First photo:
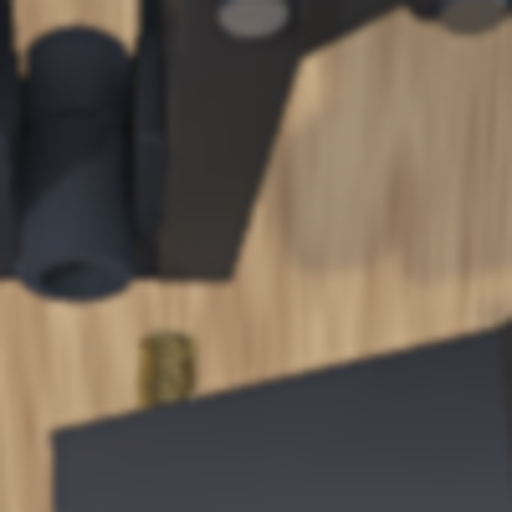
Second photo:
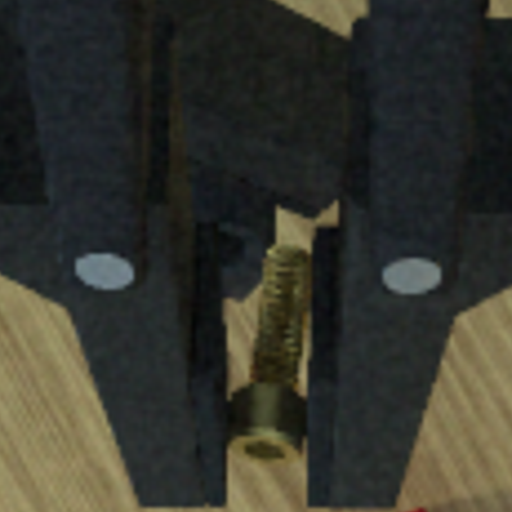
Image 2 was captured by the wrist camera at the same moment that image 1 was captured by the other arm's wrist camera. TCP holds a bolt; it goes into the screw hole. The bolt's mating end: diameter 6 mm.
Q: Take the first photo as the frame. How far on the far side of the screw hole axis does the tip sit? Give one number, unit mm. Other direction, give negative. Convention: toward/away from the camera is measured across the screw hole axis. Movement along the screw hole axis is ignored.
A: 5.4

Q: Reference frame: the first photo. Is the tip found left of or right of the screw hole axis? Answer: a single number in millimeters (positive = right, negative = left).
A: 8.8
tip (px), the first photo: (168, 342)
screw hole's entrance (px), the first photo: (76, 279)
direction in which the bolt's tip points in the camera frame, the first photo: [0.06, -0.96, 0.27]
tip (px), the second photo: (291, 258)
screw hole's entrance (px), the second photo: (221, 249)
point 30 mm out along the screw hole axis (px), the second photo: (203, 478)
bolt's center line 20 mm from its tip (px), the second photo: (268, 416)
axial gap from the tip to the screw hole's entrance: 4.1 mm
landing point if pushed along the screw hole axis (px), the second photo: (293, 226)
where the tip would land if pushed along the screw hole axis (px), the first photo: (167, 303)
